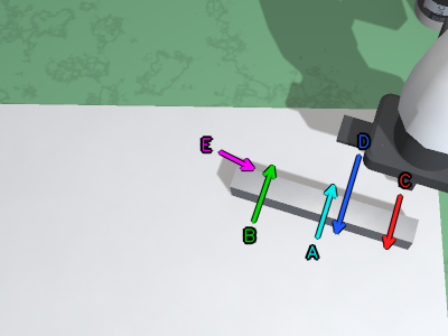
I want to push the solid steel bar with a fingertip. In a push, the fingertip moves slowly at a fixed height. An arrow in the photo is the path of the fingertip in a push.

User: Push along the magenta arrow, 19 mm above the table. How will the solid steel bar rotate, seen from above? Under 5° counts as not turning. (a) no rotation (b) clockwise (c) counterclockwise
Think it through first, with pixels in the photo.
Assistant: The push goes from [220, 152] to [252, 168].
In the photo, it goes mostly right.
The center of mass is at [322, 207].
The push's line passes through the center of mass.
Pushing right, through the center of mass, slides it with almost no turn.
Answer: a
